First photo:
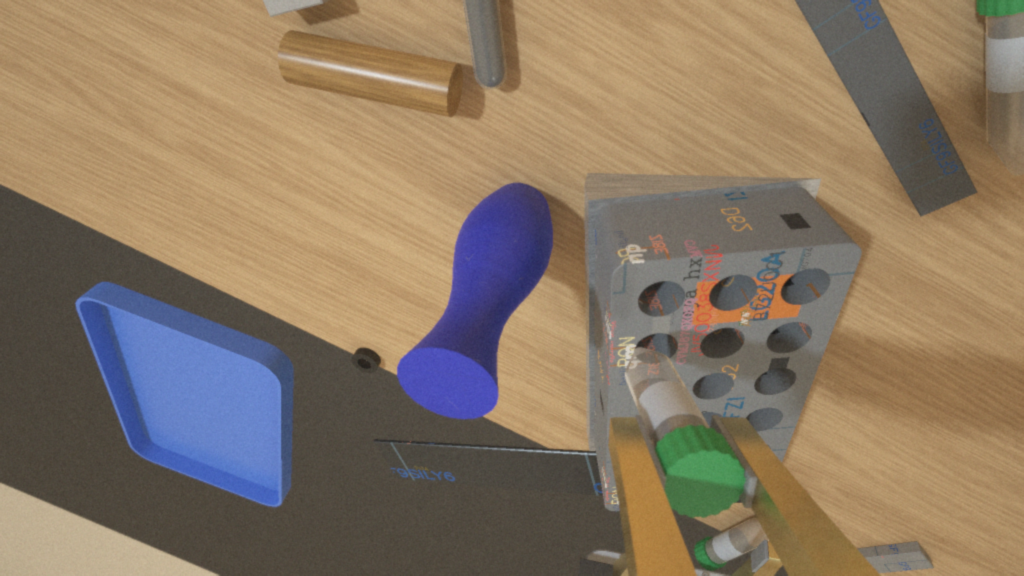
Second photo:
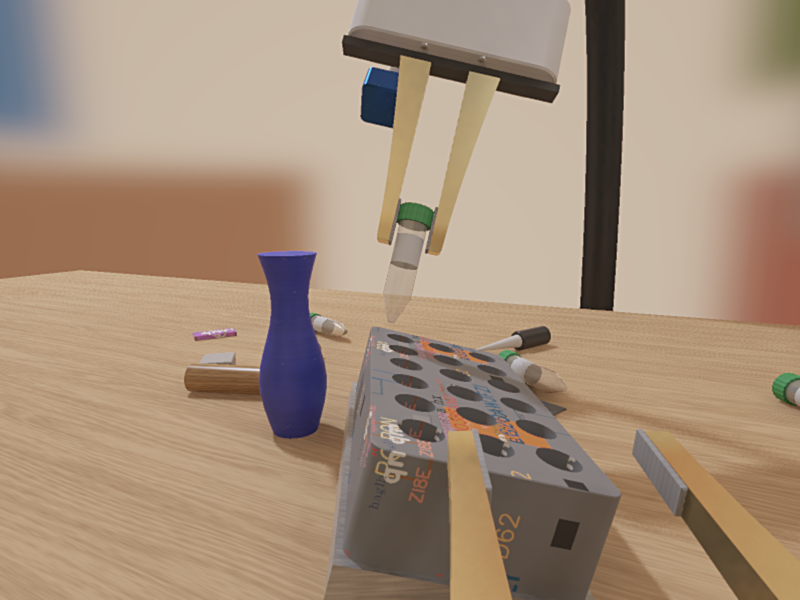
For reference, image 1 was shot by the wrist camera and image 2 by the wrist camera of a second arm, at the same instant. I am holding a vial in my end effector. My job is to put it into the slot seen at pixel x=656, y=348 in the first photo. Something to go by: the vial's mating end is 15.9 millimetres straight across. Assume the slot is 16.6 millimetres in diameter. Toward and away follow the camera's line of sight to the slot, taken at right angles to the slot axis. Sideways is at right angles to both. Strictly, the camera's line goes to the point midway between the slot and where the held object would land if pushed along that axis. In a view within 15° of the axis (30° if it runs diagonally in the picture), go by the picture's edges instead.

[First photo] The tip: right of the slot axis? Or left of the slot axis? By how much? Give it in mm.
left, 6.1 mm
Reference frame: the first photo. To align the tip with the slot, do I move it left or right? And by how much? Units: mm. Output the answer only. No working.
right, 6.1 mm
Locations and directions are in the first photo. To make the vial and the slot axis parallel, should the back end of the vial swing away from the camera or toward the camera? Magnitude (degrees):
away, 18 degrees
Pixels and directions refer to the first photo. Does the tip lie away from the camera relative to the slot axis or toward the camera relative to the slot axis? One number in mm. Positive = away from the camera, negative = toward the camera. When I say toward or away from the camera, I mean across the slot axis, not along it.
-12.7
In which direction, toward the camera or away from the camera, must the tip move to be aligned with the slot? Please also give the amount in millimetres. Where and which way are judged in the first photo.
away, 12.7 mm
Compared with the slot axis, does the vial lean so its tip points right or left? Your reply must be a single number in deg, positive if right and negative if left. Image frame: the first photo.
-5
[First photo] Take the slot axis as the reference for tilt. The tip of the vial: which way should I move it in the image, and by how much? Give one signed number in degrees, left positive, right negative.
-5°
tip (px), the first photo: [639, 352]
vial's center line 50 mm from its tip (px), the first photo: [682, 440]
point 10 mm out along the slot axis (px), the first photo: [662, 368]
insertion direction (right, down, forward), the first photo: [-0.02, -0.62, 0.79]
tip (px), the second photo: [390, 322]
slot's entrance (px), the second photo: [403, 350]
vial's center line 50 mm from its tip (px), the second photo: [410, 236]
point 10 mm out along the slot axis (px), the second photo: [407, 332]
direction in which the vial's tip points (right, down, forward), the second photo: [-0.22, 0.96, -0.16]
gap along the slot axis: 11.0 mm
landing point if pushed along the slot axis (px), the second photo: [385, 341]
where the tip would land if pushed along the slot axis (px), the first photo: [633, 330]
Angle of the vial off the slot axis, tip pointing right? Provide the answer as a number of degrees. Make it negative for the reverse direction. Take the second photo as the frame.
1
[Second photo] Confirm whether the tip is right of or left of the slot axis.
left
